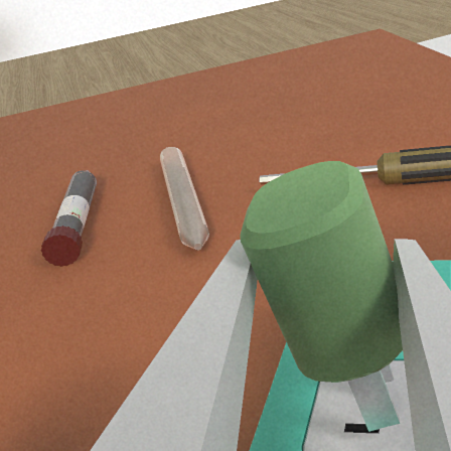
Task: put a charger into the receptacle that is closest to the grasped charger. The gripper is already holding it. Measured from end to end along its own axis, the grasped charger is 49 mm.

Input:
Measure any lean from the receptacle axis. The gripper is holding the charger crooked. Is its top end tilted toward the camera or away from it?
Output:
away
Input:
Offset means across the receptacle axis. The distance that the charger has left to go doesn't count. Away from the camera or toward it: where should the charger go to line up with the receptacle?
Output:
Away from it
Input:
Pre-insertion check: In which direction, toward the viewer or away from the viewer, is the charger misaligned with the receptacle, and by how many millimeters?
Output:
Toward the viewer, 4 mm
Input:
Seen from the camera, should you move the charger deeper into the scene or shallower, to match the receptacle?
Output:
Deeper
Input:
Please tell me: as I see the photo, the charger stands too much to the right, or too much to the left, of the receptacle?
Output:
Too much to the right
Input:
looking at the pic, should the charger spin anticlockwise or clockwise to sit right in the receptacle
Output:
clockwise
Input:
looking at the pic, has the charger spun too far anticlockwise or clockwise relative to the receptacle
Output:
anticlockwise
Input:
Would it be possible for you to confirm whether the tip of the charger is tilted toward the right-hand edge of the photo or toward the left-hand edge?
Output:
It is tilted toward the right-hand edge.
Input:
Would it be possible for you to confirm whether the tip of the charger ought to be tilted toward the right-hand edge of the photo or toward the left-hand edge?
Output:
It ought to be tilted toward the left-hand edge.
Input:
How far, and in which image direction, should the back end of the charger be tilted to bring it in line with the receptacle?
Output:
11° to the right
